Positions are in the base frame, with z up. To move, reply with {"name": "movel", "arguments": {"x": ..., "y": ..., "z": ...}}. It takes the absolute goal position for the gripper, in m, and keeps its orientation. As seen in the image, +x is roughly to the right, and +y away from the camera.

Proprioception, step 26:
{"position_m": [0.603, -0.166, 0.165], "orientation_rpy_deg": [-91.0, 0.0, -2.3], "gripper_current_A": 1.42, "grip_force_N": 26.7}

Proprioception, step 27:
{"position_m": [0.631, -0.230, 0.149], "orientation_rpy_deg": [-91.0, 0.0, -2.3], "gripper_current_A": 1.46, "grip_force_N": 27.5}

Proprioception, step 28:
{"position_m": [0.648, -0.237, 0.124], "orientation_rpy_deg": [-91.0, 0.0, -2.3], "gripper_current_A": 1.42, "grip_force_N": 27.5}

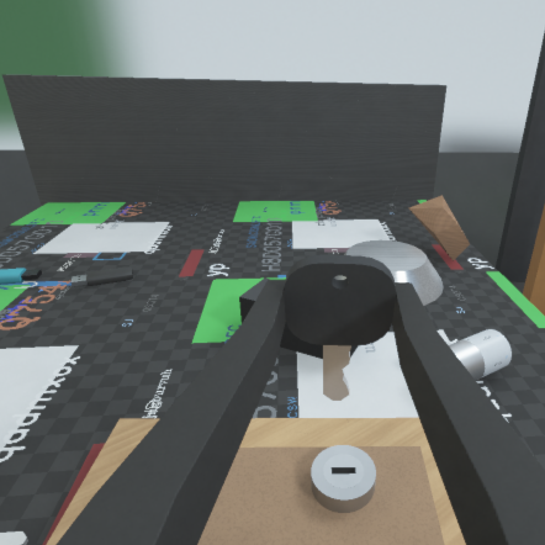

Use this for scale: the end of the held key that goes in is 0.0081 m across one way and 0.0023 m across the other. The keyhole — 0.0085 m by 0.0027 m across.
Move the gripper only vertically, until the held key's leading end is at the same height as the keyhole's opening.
{"name": "movel", "arguments": {"x": 0.648, "y": -0.237, "z": 0.088}}
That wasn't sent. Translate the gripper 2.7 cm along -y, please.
{"name": "movel", "arguments": {"x": 0.648, "y": -0.264, "z": 0.124}}
